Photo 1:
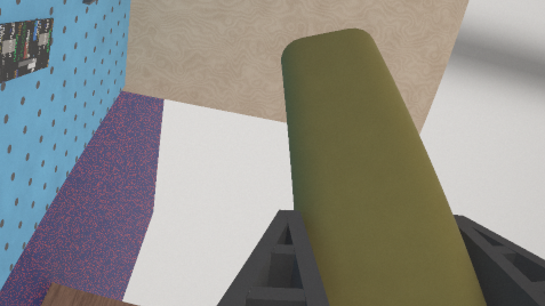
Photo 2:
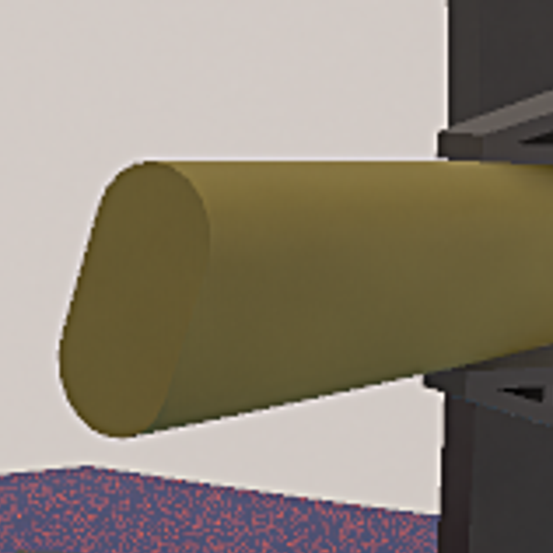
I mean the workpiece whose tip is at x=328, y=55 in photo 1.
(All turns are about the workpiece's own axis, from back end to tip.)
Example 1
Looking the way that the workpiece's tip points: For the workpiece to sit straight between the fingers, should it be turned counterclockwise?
no

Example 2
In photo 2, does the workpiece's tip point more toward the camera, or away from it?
toward
